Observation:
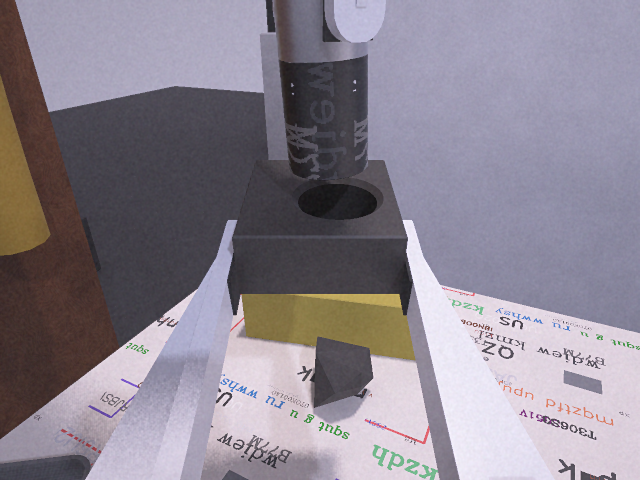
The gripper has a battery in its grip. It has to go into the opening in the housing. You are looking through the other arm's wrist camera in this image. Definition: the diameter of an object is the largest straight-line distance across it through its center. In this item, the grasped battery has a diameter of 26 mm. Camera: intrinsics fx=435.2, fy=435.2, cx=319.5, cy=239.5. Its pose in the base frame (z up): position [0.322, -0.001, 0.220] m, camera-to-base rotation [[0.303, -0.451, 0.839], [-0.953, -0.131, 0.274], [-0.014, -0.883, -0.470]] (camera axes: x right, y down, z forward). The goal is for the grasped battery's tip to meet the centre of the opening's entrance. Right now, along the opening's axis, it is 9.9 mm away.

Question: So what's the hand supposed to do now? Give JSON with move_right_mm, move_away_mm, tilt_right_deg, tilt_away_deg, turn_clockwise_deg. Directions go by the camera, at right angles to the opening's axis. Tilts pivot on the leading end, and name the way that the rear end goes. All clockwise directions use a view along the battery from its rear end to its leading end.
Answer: {"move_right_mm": 3.2, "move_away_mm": -2.7, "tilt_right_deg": 3, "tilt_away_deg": -3, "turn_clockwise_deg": 0}
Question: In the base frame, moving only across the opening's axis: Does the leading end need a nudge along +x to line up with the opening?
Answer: No
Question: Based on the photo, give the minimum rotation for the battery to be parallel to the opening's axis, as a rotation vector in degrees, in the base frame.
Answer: [4, -2, 0]
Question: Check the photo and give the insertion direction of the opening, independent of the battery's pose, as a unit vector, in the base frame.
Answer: [0.09, 0.04, -0.99]
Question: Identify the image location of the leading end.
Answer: (328, 165)
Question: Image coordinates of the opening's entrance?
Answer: (337, 196)
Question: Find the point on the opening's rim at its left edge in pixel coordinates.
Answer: (298, 195)
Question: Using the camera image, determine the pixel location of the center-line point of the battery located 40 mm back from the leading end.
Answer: (321, 31)
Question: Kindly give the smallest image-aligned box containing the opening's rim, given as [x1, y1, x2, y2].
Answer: [298, 178, 377, 216]
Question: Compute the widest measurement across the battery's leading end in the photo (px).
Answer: 79 px
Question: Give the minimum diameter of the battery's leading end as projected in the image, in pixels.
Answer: 28 px
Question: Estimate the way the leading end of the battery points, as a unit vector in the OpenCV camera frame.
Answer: [0.06, 0.86, 0.51]
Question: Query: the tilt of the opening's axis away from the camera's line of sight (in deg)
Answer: 62 deg
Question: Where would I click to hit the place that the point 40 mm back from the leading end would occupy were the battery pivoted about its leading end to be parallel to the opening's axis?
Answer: (330, 32)
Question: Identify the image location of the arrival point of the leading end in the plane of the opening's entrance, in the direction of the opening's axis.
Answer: (328, 192)
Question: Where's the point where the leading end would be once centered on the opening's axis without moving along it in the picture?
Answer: (338, 169)
